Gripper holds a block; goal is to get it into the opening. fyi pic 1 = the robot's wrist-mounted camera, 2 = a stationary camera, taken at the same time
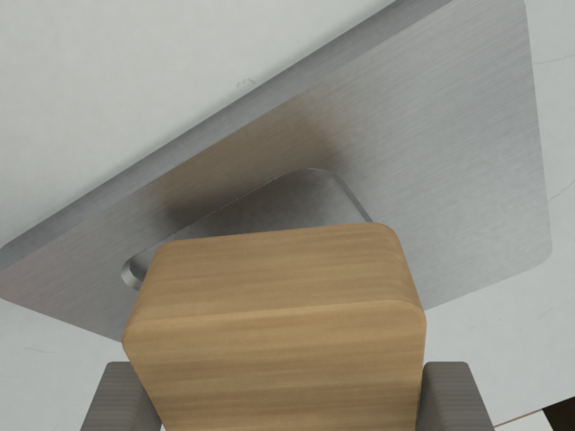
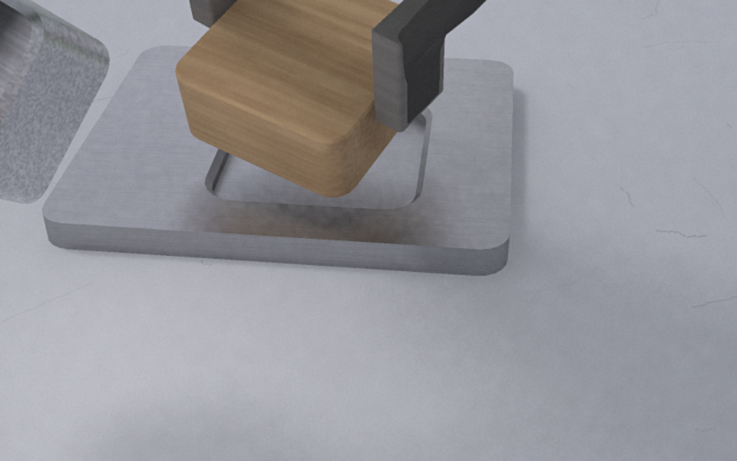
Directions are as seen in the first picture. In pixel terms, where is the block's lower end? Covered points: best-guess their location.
(285, 317)
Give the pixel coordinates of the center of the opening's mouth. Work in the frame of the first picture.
(273, 273)
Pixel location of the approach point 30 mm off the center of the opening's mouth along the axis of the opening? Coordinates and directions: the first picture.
(291, 375)
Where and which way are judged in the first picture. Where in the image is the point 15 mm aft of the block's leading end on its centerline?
(285, 366)
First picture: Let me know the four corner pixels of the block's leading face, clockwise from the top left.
(149, 243), (396, 219), (391, 374), (205, 387)
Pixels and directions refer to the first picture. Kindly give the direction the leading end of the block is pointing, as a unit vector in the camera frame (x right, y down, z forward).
[0.00, -0.57, 0.82]
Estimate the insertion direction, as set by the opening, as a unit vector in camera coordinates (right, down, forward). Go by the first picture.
[-0.17, -0.75, 0.64]
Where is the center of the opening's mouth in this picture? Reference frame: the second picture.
(323, 146)
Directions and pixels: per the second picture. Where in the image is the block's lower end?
(311, 104)
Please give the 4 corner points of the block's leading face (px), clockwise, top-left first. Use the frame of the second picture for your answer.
(285, 18), (436, 78), (341, 203), (182, 131)
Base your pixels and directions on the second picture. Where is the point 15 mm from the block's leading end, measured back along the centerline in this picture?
(307, 69)
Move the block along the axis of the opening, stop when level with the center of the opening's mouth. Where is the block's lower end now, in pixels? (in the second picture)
(313, 150)
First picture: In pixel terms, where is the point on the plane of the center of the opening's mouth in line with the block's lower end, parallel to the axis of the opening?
(276, 265)
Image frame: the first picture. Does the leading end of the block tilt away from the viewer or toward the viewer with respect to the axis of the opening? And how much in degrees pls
16° away
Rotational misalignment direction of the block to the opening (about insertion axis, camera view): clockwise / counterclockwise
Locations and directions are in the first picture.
clockwise
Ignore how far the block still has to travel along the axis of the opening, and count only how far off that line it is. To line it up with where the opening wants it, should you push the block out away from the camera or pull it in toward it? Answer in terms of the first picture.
Push out
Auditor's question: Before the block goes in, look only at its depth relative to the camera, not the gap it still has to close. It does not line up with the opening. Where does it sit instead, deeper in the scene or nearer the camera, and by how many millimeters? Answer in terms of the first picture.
Nearer the camera, 4 mm
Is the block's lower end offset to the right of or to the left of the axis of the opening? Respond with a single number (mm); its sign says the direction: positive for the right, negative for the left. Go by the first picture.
1
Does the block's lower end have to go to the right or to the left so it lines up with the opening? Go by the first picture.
Left
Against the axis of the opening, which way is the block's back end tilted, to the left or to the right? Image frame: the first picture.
Left
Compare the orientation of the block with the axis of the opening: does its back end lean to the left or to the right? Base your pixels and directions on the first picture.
Left
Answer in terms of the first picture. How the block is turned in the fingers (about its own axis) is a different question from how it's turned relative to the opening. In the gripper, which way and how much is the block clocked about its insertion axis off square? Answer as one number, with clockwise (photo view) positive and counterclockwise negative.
-7°
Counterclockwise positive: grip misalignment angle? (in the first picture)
+7°
